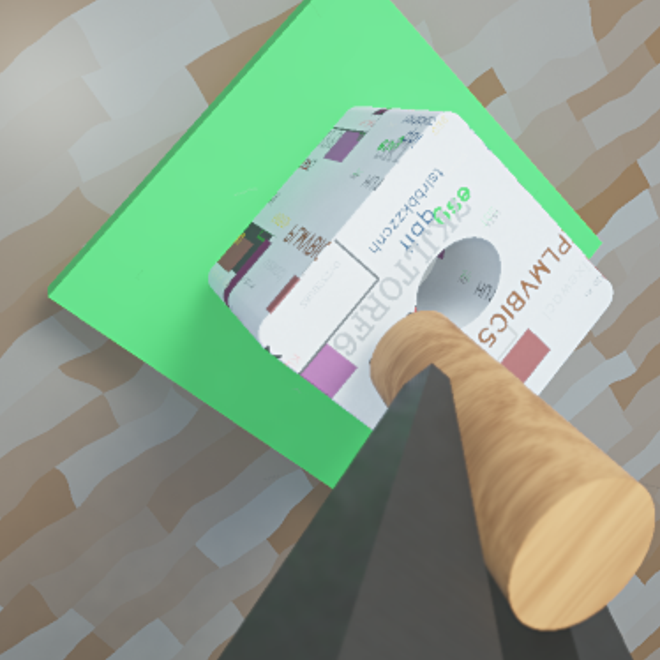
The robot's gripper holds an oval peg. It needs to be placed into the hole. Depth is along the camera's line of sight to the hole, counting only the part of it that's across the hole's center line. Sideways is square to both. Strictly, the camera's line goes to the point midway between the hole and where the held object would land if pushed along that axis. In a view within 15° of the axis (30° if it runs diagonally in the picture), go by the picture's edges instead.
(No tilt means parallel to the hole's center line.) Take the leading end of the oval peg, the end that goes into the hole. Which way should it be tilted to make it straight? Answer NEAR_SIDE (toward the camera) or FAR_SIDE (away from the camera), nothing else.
NEAR_SIDE
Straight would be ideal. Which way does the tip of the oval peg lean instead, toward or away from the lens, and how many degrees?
Away from the lens, 8°
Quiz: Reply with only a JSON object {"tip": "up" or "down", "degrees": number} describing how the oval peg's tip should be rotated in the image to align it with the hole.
{"tip": "down", "degrees": 4}
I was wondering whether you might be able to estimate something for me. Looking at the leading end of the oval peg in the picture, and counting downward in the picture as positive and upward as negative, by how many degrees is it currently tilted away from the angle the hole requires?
-4°
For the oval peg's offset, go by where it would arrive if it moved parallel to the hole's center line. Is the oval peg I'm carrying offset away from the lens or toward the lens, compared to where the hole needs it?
It's offset toward the lens.
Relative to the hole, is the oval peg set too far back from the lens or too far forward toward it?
Too far forward toward the lens, 4.6 mm.
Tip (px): (412,354)
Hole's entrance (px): (459,285)
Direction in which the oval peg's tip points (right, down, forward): [-0.31, -0.24, 0.92]
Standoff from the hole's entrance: 6.1 mm
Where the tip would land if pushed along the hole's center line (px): (401,346)
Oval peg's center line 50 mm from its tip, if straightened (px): (543,447)
